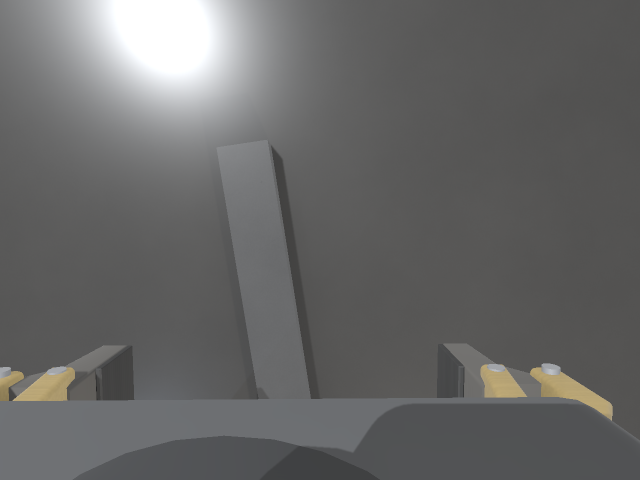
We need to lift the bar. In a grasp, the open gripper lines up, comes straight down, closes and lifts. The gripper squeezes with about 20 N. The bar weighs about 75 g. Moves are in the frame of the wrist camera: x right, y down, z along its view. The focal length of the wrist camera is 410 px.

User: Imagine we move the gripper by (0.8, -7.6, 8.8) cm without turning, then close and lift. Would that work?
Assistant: Yes
